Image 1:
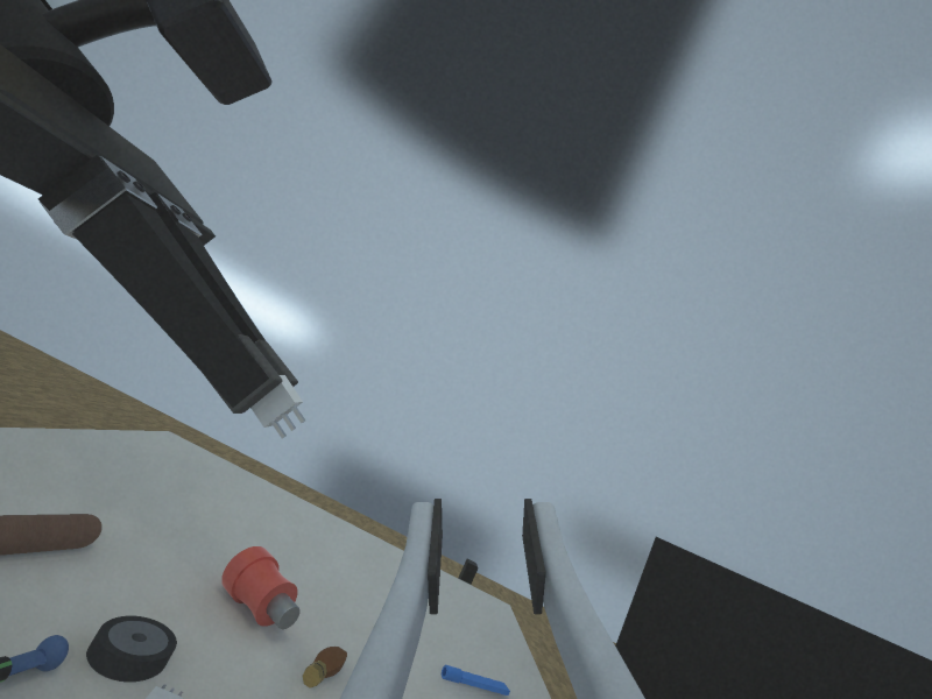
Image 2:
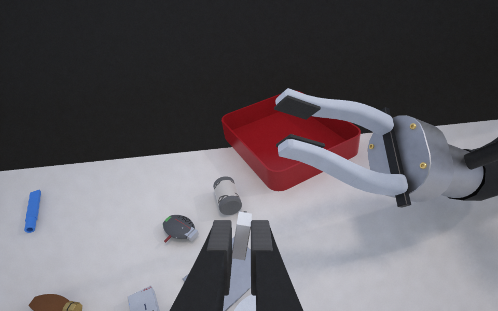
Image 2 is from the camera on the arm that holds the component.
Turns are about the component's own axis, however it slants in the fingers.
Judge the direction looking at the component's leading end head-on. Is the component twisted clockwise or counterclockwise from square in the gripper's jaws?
Counterclockwise
